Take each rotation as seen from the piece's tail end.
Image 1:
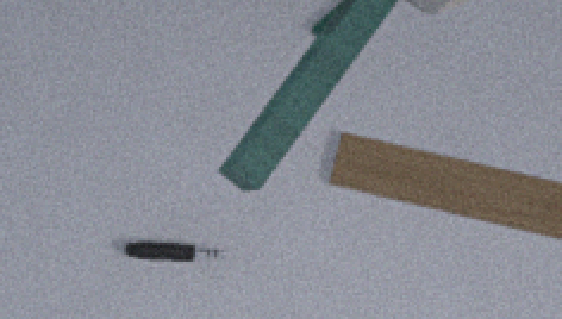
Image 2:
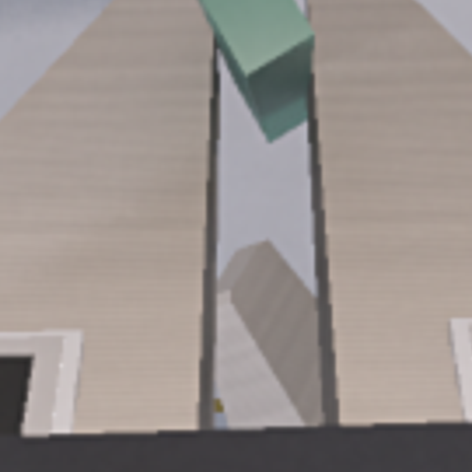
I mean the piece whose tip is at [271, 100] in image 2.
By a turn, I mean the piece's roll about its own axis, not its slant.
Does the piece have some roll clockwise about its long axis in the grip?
no
